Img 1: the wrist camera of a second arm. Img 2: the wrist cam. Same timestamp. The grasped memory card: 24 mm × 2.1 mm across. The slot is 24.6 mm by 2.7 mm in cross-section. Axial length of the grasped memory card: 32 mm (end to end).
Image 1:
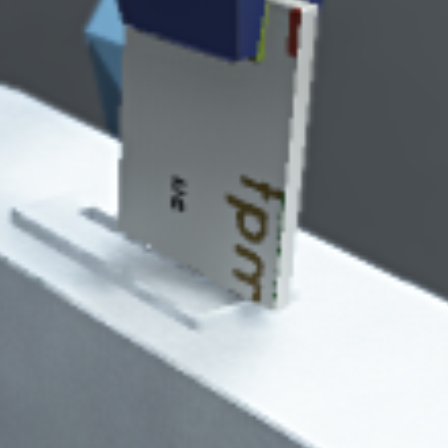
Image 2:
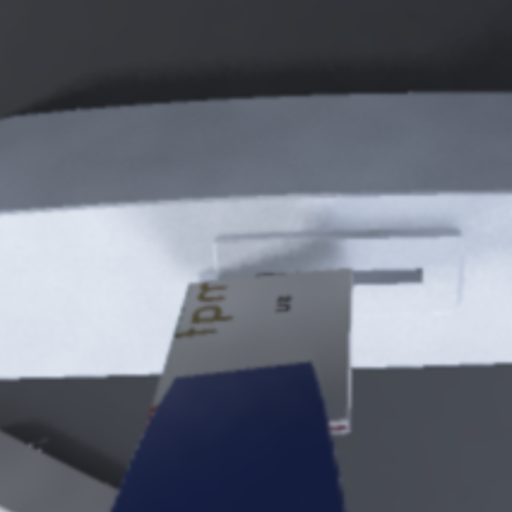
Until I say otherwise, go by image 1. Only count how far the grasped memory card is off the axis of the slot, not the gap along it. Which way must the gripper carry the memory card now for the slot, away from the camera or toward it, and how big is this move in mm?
Away from the camera, 8 mm.
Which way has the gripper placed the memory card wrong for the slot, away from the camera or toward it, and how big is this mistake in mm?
Toward the camera, 8 mm.
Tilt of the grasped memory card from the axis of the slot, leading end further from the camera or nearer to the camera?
Further
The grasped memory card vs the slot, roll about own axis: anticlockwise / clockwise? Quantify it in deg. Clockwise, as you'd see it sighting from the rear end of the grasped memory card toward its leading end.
Anticlockwise, 6 deg
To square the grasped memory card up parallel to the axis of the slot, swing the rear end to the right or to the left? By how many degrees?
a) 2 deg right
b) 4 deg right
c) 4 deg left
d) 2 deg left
d
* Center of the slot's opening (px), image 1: (148, 243)
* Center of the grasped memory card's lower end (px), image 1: (199, 268)
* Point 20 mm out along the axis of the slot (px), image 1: (151, 67)
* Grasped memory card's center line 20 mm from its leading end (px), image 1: (211, 90)
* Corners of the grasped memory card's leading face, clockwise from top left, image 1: (116, 231), (130, 225), (289, 308), (274, 314)
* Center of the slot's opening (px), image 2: (339, 278)
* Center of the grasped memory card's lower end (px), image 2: (270, 280)
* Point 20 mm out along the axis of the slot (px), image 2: (344, 366)
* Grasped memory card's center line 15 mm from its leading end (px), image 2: (259, 343)
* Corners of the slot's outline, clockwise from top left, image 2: (254, 273), (423, 268), (422, 283), (255, 288)
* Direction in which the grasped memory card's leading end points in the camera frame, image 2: [0.07, -0.62, 0.79]
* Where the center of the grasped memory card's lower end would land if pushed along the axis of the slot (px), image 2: (270, 277)
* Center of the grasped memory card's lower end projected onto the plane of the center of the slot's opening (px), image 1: (199, 276)
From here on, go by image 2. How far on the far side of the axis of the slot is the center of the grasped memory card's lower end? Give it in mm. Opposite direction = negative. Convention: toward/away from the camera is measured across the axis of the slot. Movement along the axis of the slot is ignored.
0
